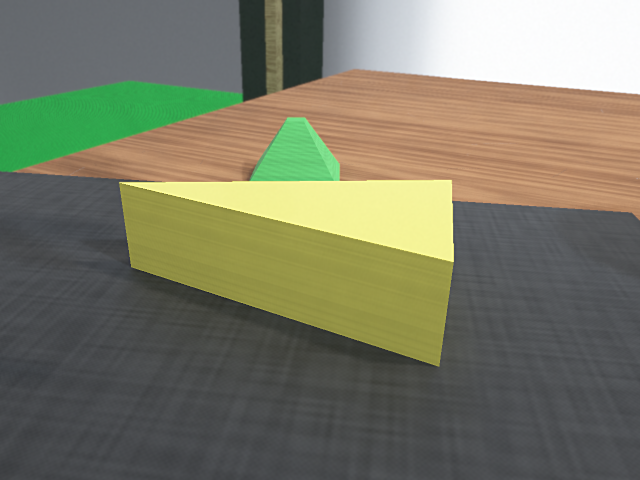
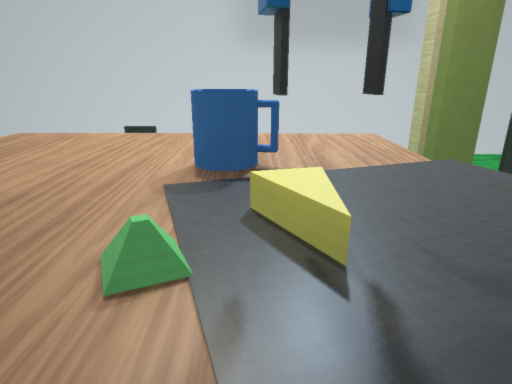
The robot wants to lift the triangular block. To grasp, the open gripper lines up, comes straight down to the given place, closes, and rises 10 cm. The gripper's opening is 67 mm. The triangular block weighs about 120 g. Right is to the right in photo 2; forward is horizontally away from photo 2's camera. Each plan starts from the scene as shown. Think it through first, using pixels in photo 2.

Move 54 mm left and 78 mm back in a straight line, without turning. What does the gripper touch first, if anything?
Path of the gripper's tip: (327, 94) to (254, 101)
Height above the table: 100 mm to 100 mm
Nothing is in the way.
Answer: Nothing

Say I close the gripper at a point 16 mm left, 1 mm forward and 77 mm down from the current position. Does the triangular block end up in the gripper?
Open fingertips: (261, 194) and (340, 190)
Their height above the table: 24 mm
Way in: clear.
The fingers overlap it by 10 mm from their tips.
Width at the pads: 52 mm
Once gripped, the pads press on it about 15° from head-on.
Weight: about 120 g
Center of mass: (301, 200), 2 mm horizontally from the middle of where it's gripped
The pads can hold that.
Answer: Yes.

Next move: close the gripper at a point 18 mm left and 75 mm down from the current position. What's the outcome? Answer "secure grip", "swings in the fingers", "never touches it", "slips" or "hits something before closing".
Open fingertips: (258, 193) and (338, 188)
Their height above the table: 25 mm
Way in: clear.
The fingers overlap it by 9 mm from their tips.
Width at the pads: 51 mm
Once gripped, the pads press on it about 15° from head-on.
Weight: about 120 g
Center of mass: (301, 200), 1 mm horizontally from the middle of where it's gripped
The pads can hold that.
Answer: secure grip
